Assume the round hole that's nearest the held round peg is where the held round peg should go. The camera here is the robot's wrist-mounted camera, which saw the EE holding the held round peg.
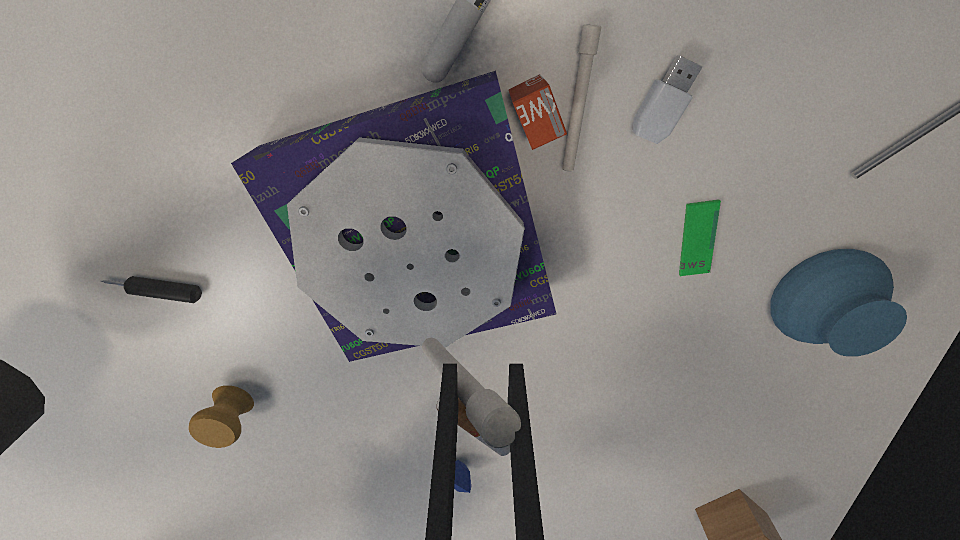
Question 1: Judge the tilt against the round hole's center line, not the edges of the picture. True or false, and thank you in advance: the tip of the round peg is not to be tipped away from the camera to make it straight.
True
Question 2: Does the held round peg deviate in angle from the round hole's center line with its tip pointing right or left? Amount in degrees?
left, 15°
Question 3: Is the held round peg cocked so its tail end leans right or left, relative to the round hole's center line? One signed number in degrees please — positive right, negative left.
15
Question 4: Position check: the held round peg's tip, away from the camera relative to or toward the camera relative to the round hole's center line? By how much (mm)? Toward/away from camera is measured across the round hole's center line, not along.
toward, 3.2 mm
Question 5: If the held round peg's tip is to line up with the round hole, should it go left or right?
right
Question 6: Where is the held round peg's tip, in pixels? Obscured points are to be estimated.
(430, 346)
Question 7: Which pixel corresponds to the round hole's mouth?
(452, 255)
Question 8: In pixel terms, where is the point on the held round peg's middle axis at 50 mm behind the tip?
(478, 400)
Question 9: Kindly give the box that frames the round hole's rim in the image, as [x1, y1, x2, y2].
[445, 249, 459, 262]
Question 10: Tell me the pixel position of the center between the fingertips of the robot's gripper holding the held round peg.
(482, 384)
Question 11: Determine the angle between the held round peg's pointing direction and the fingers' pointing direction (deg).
32°
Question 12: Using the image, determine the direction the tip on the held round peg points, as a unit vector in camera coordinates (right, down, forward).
[-0.32, -0.08, 0.94]
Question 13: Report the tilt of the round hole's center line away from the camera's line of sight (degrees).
29°
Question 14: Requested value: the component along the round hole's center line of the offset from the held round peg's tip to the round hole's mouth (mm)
68.4 mm
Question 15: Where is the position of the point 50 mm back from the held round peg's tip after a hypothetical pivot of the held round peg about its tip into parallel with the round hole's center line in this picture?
(409, 487)
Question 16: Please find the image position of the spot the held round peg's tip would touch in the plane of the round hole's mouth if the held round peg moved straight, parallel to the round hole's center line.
(444, 248)
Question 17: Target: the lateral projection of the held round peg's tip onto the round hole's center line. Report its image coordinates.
(441, 354)
